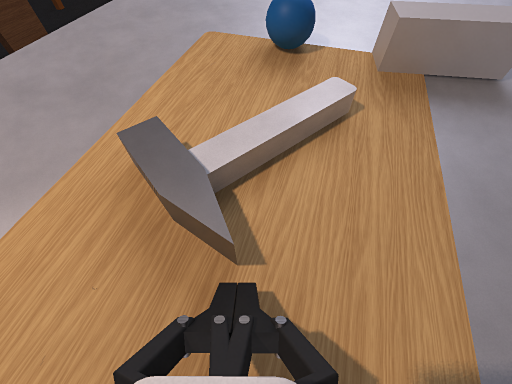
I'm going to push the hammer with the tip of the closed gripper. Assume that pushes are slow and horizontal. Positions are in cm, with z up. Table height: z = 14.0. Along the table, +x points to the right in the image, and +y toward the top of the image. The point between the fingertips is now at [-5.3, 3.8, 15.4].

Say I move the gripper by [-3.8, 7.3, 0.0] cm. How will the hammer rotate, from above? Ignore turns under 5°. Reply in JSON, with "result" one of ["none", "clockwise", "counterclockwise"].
{"result": "counterclockwise"}
